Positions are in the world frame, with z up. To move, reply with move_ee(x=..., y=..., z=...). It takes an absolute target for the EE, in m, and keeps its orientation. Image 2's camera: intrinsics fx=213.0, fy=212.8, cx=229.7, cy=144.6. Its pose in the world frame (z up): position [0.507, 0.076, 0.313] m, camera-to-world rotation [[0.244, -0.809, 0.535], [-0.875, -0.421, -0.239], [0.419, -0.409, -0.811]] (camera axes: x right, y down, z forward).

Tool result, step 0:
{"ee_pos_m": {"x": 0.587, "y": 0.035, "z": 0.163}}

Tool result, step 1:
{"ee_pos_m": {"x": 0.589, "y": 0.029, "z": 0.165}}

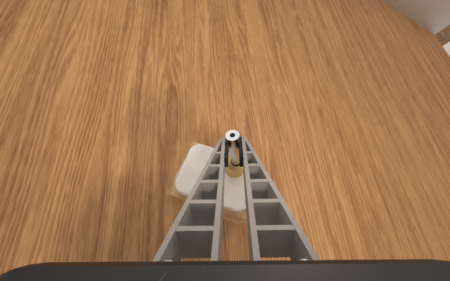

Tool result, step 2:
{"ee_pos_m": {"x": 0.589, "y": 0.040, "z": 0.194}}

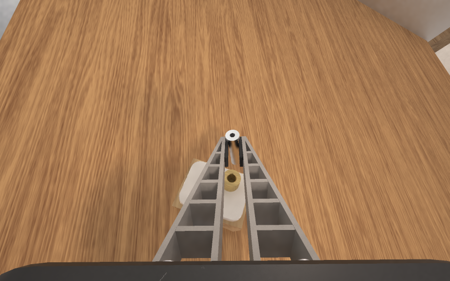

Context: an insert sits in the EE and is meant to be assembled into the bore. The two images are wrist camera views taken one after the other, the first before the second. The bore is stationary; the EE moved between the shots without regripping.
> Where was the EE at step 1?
{"x": 0.589, "y": 0.029, "z": 0.165}

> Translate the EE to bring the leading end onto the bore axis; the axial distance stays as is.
move_ee(x=0.589, y=0.040, z=0.194)

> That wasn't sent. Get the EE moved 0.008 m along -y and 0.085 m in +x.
move_ee(x=0.674, y=0.032, z=0.194)
